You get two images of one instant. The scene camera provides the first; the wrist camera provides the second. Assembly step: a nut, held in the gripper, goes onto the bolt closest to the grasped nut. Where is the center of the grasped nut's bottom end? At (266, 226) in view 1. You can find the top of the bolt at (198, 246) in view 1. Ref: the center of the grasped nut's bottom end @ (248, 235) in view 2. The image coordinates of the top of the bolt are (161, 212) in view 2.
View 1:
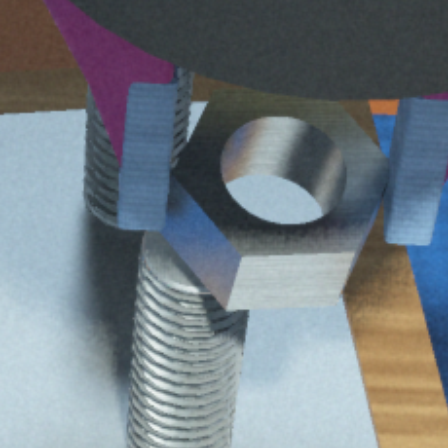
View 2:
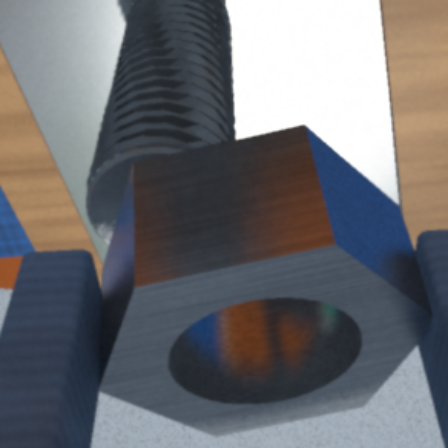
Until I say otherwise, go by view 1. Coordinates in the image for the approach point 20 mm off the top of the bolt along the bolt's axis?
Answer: (209, 143)

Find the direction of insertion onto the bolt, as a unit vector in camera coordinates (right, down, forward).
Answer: [-0.08, 0.57, 0.81]

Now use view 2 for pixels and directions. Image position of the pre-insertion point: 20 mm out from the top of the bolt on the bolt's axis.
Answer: (145, 367)

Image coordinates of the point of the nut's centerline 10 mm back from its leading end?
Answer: (260, 321)

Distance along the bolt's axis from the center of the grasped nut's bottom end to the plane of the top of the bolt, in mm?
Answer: 4.6 mm

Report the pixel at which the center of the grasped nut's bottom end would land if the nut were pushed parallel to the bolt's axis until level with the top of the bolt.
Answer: (246, 206)

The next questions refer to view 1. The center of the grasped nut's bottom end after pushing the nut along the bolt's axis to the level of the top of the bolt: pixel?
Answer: (263, 249)

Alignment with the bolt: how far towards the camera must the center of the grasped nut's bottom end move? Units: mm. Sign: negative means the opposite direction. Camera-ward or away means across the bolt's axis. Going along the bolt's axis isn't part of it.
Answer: 0.9

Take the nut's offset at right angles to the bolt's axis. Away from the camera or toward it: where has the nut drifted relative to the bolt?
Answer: Away from it

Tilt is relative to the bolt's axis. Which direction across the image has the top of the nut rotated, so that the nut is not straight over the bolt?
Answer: Right

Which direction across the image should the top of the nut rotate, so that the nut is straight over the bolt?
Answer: Left

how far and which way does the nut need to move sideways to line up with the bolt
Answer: 8.7 mm left

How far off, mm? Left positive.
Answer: -8.7 mm

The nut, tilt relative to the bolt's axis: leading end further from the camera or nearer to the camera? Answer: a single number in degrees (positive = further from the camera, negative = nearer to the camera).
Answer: 8

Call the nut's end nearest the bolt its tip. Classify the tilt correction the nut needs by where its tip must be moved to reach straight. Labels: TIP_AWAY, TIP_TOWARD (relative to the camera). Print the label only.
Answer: TIP_TOWARD

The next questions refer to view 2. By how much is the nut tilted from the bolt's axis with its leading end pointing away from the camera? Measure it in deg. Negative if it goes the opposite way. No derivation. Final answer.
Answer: -8

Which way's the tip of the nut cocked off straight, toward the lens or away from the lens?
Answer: Toward
